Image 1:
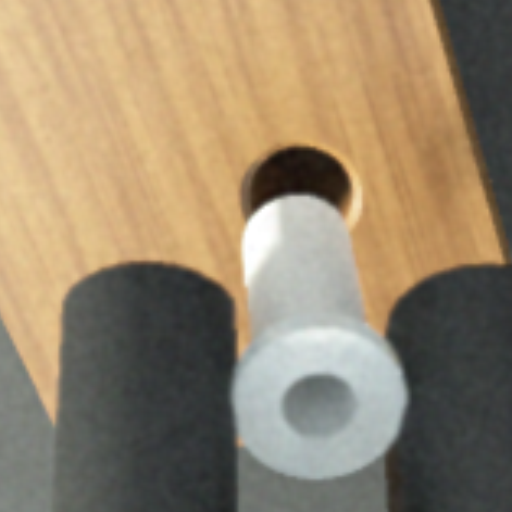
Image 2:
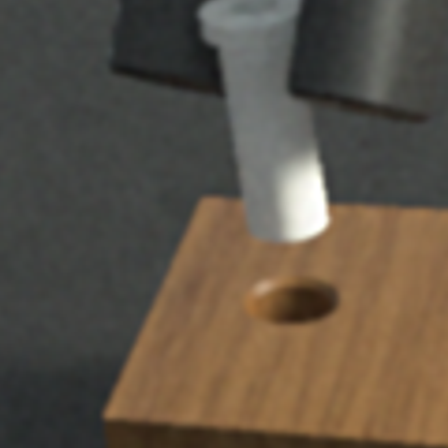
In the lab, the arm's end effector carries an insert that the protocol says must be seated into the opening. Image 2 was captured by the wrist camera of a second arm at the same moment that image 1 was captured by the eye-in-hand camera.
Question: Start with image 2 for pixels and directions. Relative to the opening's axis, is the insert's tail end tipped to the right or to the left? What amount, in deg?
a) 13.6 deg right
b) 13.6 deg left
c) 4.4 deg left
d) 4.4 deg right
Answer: c
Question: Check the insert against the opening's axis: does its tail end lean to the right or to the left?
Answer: Left
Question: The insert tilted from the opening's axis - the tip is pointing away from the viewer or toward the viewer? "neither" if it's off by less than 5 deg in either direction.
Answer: neither
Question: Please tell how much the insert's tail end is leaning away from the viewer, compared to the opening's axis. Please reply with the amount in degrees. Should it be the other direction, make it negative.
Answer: 2.7
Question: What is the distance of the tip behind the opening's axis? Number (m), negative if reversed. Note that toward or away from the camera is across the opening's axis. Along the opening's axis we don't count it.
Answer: 0.000
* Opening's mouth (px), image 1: (300, 198)
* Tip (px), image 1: (297, 245)
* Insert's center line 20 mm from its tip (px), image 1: (316, 387)
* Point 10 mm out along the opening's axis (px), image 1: (296, 255)
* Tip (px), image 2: (286, 223)
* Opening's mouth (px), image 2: (292, 300)
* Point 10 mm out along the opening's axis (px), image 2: (286, 208)
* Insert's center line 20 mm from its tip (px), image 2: (257, 28)
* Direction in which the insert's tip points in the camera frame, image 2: [0.18, 0.92, 0.34]
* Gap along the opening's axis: 0.008 m
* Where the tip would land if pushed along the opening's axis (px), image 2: (291, 300)
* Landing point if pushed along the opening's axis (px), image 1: (301, 198)
